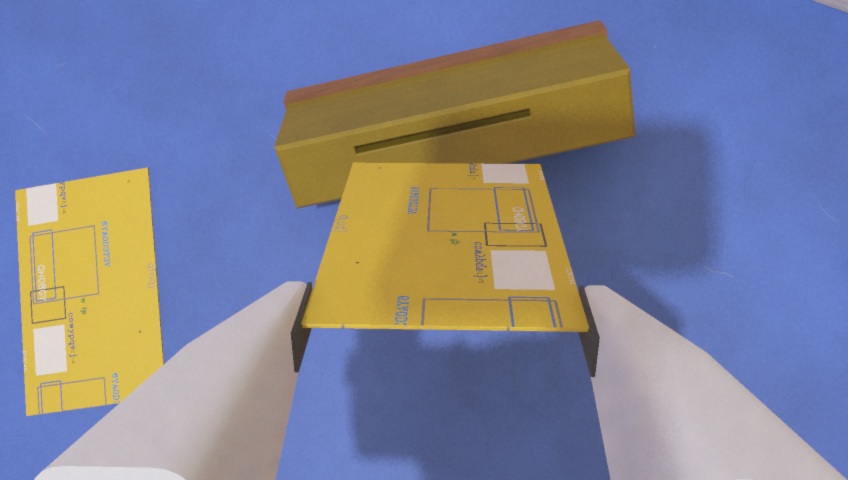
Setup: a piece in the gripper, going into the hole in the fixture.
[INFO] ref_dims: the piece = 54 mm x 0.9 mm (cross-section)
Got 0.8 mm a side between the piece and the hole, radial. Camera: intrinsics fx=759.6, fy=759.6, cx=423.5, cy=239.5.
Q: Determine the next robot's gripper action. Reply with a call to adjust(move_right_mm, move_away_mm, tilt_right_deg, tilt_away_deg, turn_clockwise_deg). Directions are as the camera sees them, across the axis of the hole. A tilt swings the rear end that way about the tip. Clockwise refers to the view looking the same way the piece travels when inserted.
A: adjust(-0.2, -1.2, 3, 6, -12)
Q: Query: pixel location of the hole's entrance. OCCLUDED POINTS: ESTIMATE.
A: (441, 132)
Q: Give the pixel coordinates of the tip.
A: (446, 164)
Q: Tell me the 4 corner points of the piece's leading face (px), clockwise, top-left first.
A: (357, 162), (535, 163), (535, 166), (357, 165)
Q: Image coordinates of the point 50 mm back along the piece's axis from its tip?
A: (445, 242)
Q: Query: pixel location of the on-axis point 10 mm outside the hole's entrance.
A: (443, 145)
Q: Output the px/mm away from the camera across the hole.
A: 3.0
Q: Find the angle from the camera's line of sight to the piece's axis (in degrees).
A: 20.9°
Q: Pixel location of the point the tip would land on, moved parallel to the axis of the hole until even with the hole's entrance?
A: (442, 135)
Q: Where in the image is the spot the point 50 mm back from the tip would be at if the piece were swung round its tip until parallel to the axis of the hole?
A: (457, 260)
